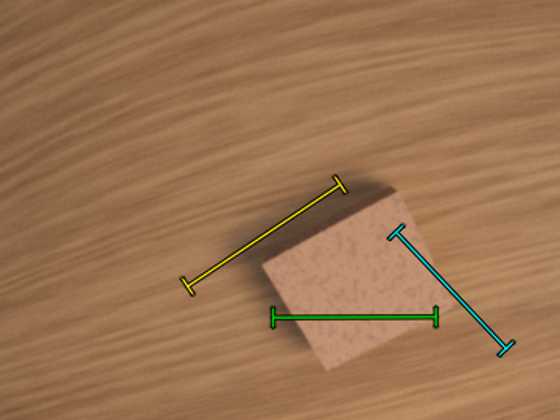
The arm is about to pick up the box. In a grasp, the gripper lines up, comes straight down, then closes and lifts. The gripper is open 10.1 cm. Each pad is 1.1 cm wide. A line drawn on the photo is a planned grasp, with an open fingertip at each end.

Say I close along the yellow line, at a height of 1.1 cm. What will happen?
The fingers miss it, and close on air.
